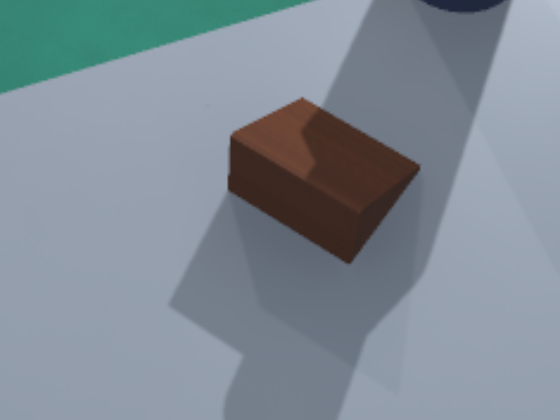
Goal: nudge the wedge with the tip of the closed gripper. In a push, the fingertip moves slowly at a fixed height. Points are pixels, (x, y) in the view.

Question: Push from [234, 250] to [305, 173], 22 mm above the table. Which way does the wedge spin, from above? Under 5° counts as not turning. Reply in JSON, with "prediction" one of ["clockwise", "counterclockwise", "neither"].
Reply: {"prediction": "neither"}
